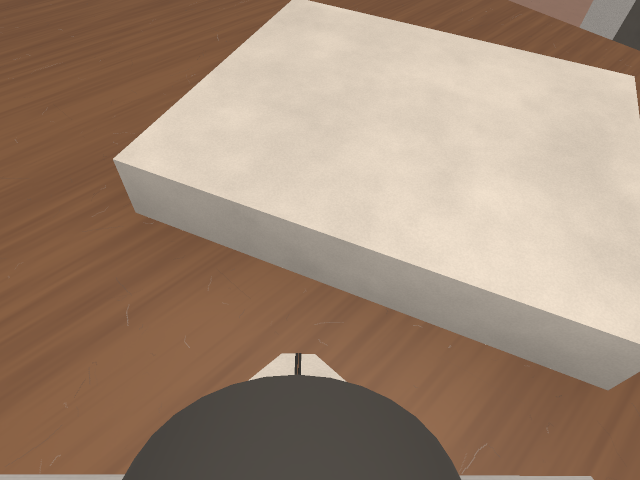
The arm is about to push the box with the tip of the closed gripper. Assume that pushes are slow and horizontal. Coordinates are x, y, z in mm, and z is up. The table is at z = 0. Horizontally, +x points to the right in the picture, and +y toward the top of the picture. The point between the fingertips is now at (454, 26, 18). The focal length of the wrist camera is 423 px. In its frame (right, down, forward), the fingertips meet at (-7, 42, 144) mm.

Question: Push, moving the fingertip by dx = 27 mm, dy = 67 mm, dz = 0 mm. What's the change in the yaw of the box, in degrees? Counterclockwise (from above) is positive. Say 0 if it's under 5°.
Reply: 0

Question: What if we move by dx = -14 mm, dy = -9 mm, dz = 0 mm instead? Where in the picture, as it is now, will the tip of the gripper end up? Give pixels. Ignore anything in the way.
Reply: (254, 389)

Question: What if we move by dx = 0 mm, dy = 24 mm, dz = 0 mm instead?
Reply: (300, 302)

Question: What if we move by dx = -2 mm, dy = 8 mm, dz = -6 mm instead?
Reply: (292, 348)
